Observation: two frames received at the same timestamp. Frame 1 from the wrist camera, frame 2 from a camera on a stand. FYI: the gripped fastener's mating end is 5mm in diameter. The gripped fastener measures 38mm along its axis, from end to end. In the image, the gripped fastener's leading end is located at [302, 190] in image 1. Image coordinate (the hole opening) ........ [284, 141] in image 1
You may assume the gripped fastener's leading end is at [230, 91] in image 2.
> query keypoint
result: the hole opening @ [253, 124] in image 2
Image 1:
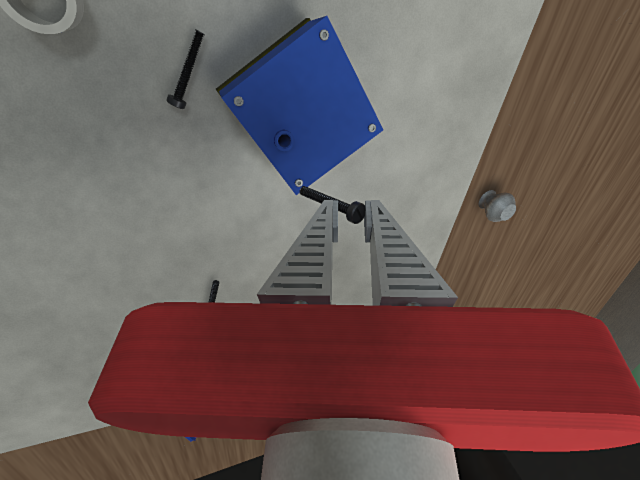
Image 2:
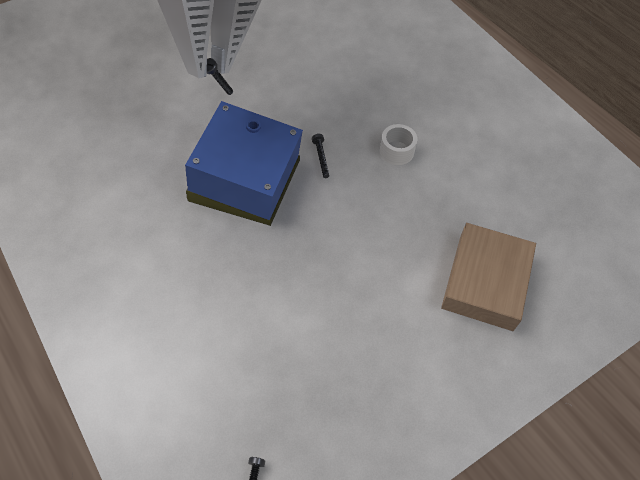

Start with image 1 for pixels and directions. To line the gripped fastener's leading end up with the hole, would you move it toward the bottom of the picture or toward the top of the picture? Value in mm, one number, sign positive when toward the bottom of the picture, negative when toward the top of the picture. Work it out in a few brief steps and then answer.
Tip at [302, 190], hole at [284, 141]
Gap along the axis ≈ 15.9 mm
Pushed straight in, it lands at [295, 180]
Its miss has a component of 40.0 px toward the bottom of the picture
Scale that way ≈ 1.88 px/mm
Offset = 40.0 / 1.88 = 21.3 mm
=> -21.3

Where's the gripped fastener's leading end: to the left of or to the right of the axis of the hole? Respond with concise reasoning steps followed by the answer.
Tip at [302, 190], hole at [284, 141]
Gap along the axis ≈ 15.9 mm
Pushed straight in, it lands at [295, 180]
Its miss has a component of 9.3 px to the right
Scale that way ≈ 1.87 px/mm
Offset = 9.3 / 1.87 = 5.0 mm
=> Right

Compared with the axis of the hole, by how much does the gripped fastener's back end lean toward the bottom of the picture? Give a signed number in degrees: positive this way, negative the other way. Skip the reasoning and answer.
0

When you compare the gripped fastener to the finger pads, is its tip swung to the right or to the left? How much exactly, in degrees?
Left, 45°

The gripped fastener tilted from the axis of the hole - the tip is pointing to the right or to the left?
Left

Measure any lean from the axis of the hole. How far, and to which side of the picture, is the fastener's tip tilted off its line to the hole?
25° to the left

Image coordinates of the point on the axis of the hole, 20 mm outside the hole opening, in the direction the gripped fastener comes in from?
[293, 150]

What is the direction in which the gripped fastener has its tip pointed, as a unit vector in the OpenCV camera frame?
[-0.67, -0.36, 0.65]

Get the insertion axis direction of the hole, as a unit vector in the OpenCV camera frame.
[-0.29, -0.47, 0.83]

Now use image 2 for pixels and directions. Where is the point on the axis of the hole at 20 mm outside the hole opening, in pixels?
[254, 105]

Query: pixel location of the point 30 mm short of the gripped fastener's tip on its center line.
[213, 70]

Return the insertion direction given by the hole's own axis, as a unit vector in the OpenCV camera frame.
[-0.13, 0.47, 0.87]

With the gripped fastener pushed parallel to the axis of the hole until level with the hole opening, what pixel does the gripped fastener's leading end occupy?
[229, 107]

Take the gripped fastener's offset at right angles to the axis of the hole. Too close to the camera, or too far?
Too far.

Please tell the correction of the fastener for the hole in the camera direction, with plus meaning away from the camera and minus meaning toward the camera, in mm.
-14.1 mm

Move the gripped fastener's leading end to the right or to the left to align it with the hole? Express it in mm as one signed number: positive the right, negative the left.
16.6

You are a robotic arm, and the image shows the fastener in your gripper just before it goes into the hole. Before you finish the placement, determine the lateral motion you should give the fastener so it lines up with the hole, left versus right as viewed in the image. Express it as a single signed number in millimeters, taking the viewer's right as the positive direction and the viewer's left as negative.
+16.6 mm

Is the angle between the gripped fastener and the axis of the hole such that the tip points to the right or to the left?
Right

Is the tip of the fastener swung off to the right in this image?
Yes.
